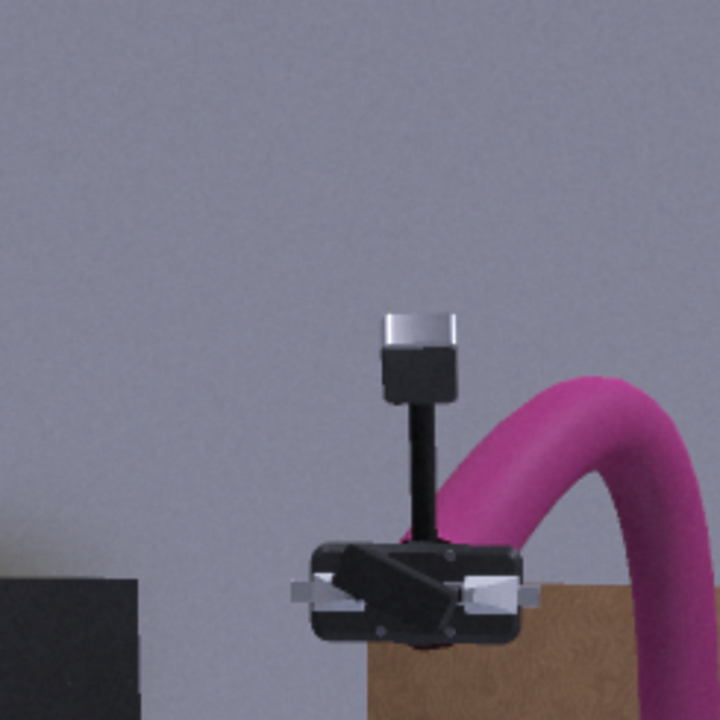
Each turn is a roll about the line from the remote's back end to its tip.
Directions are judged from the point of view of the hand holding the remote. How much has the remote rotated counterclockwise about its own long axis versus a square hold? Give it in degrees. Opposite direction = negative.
26
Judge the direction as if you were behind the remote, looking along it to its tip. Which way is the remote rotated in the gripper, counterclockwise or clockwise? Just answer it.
Counterclockwise
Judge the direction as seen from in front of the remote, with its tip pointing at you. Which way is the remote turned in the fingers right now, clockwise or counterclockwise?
Clockwise
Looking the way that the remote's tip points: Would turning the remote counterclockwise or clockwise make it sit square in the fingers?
Clockwise
